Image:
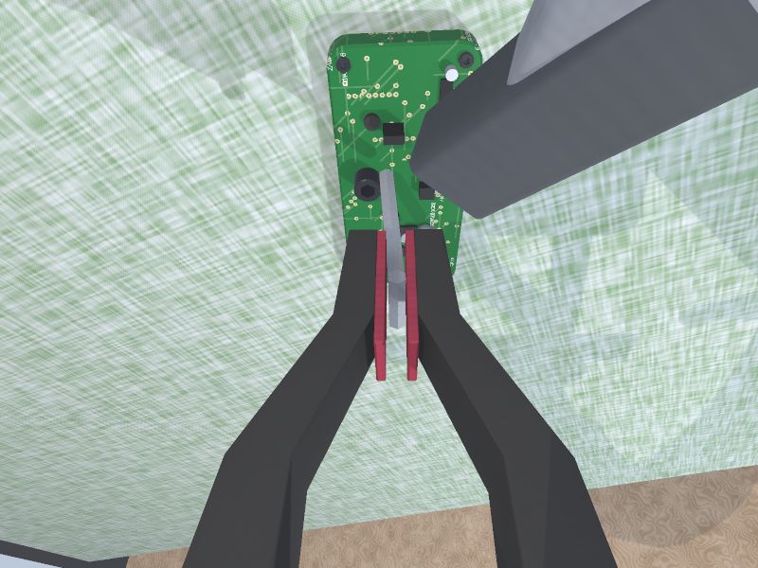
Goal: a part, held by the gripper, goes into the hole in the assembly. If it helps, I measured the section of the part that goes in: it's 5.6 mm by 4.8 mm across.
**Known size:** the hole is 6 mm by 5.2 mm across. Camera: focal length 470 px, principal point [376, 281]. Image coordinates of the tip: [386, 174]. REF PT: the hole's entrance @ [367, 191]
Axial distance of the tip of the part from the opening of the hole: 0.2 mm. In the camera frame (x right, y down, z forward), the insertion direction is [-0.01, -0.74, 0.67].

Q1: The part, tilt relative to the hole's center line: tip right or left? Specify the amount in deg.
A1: Left, 2 deg
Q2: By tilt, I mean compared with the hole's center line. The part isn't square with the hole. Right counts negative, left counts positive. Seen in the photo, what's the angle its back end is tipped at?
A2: -2°
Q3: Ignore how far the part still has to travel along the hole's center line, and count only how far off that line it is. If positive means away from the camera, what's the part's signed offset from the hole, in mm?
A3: -7 mm
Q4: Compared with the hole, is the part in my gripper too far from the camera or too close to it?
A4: It's too close to the camera.
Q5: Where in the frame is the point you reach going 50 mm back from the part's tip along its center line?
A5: [396, 277]
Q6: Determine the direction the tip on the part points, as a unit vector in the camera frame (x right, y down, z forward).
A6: [-0.05, -0.74, 0.67]
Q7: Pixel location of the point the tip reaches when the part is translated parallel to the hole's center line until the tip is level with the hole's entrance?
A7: [386, 174]
